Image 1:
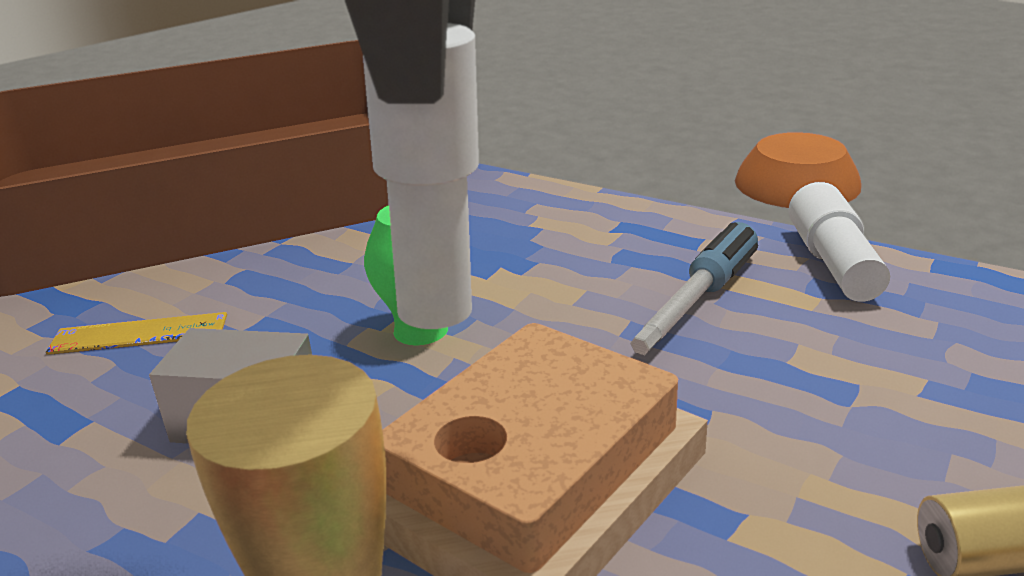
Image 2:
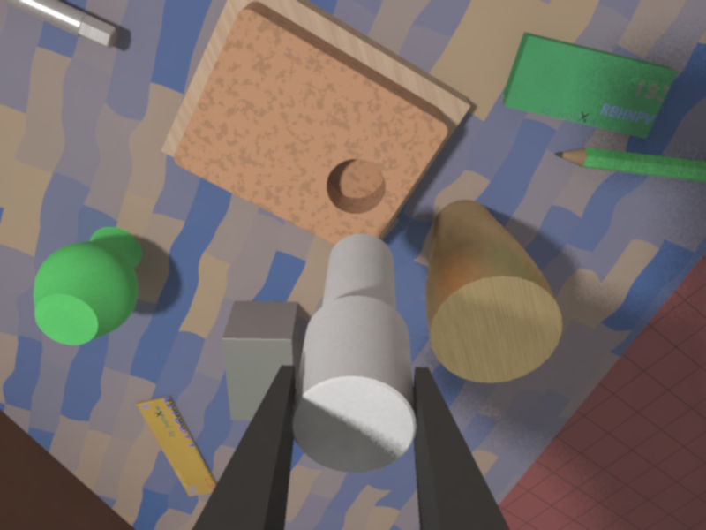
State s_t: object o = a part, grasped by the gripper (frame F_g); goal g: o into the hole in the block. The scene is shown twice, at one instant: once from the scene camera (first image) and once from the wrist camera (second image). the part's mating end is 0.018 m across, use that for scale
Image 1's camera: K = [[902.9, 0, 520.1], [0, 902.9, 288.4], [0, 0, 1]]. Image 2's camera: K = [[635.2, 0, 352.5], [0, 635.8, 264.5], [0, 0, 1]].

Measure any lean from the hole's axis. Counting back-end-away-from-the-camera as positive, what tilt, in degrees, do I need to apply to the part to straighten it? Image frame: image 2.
2 degrees

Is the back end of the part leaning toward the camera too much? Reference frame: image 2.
Yes

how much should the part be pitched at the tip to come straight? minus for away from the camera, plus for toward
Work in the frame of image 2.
+2°

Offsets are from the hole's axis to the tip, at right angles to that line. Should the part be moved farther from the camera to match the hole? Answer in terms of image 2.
No

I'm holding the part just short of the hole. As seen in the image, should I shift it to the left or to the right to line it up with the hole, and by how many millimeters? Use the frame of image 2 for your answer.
To the left, 1.8 mm

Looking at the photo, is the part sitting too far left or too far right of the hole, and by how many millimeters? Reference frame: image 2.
Too far right, 1.8 mm

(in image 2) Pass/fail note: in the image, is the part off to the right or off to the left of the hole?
Off to the right
